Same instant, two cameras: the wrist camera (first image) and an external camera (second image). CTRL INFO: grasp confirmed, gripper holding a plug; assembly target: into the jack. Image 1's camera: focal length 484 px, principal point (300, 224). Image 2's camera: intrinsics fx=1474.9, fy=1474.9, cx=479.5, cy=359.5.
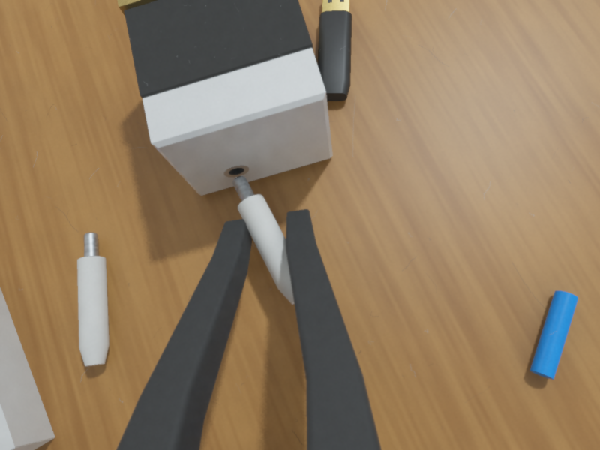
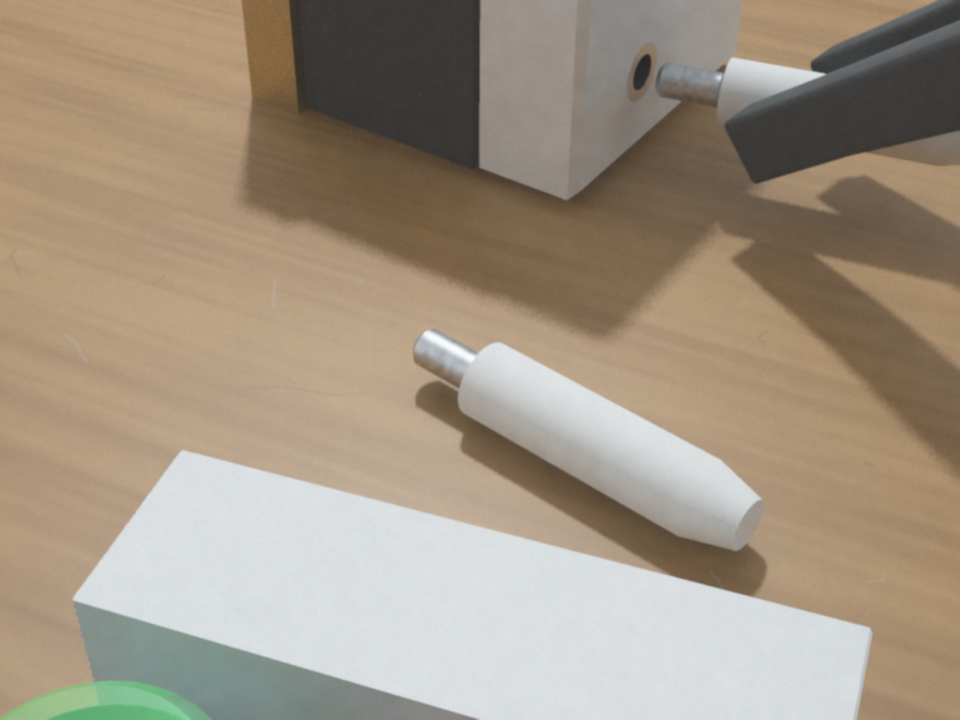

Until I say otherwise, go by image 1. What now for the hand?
Swing the plug's back end 12° left and 2° farther from the camera, pivoting on its tip. Then slide it straight in.
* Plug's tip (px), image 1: (238, 179)
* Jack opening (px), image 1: (236, 171)
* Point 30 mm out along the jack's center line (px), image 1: (254, 244)
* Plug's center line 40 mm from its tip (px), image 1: (284, 269)
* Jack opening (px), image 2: (642, 72)
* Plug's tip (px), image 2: (658, 79)
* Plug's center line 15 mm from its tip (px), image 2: (750, 95)
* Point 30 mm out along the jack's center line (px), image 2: (814, 127)
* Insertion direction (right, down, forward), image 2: [-0.83, -0.36, 0.43]
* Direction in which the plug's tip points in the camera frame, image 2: [-0.93, -0.23, 0.28]
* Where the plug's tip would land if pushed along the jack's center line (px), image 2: (641, 73)
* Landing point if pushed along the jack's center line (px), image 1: (236, 171)
